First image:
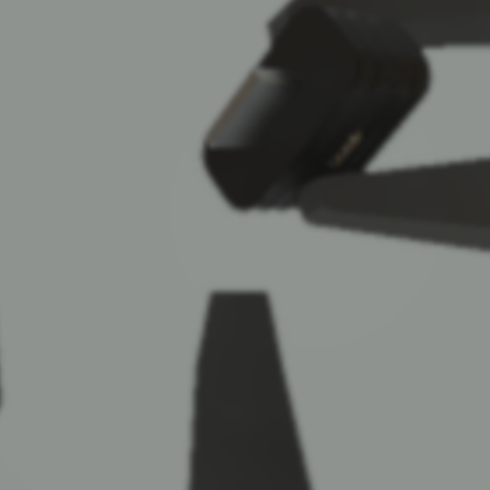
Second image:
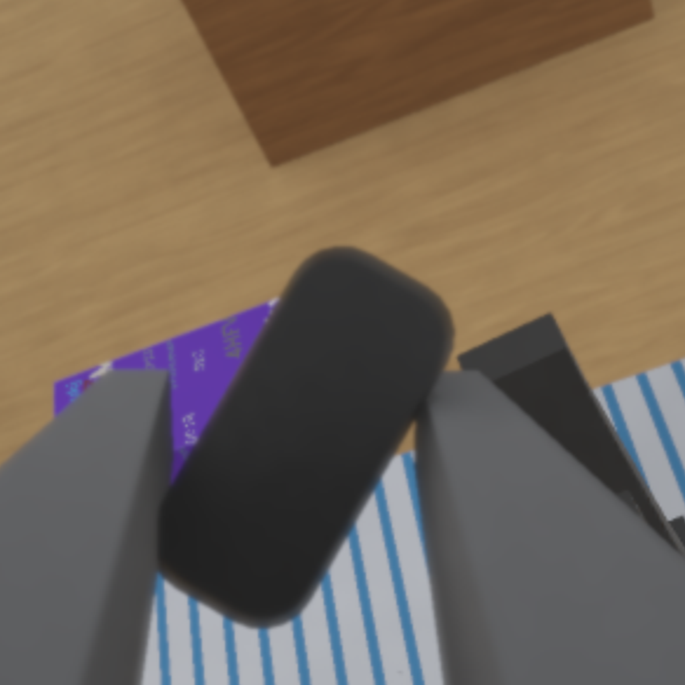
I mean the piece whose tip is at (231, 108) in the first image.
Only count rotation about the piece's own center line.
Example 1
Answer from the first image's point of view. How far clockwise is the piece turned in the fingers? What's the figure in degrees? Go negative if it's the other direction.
-30
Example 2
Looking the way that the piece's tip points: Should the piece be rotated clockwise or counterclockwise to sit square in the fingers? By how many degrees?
30 degrees counterclockwise
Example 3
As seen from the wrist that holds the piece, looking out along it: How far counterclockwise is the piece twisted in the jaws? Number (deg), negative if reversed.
-30
